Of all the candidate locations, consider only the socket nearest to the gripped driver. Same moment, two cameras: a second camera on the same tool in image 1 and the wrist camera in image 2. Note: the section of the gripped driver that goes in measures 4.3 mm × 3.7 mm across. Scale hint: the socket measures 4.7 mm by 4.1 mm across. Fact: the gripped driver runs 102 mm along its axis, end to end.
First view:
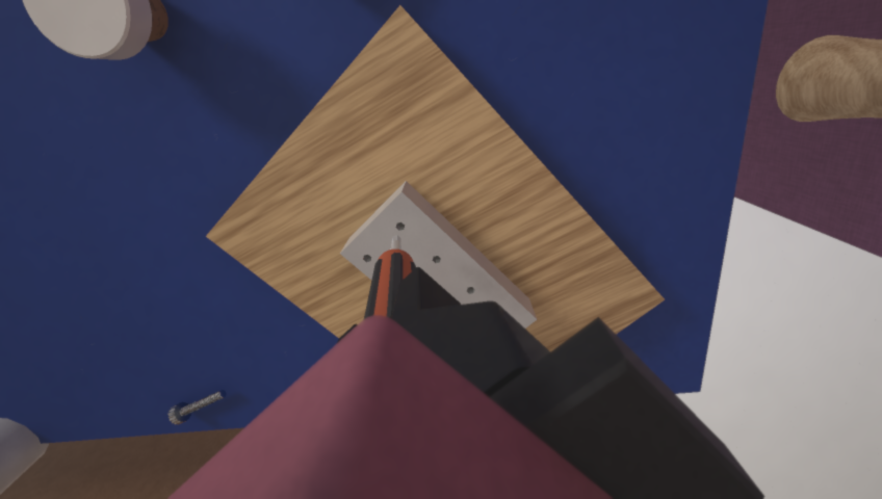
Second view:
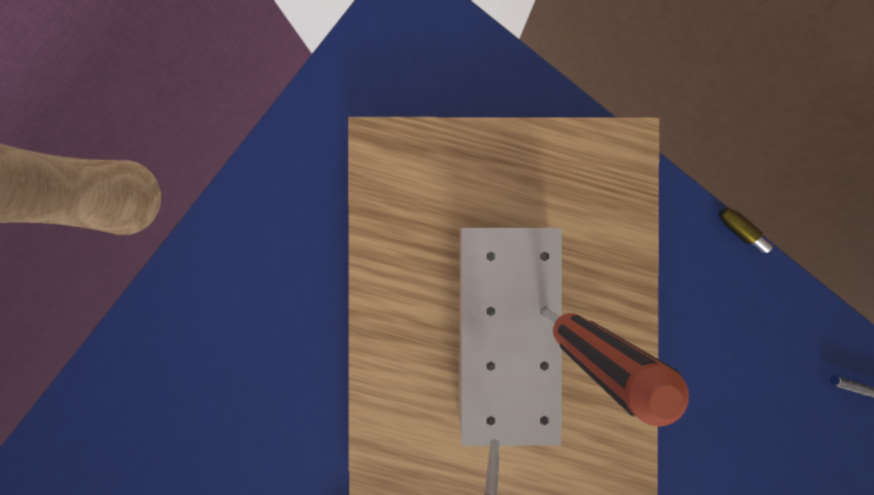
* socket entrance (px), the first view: x=400, y=226
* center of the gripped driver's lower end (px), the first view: x=396, y=239
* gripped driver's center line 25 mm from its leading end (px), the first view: x=395, y=254
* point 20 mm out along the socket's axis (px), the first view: x=395, y=241
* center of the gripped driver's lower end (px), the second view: x=494, y=443
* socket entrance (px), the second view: x=490, y=420
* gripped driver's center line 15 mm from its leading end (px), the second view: x=493, y=465
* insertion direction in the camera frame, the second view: [-0.01, -0.01, 1.00]
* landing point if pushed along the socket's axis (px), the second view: x=489, y=421
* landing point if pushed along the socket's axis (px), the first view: x=401, y=225
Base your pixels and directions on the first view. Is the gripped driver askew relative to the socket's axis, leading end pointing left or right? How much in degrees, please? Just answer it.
4° left
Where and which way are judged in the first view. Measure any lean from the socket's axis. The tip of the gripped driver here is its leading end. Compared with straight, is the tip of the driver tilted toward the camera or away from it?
The tip is tilted 10° away from the camera.
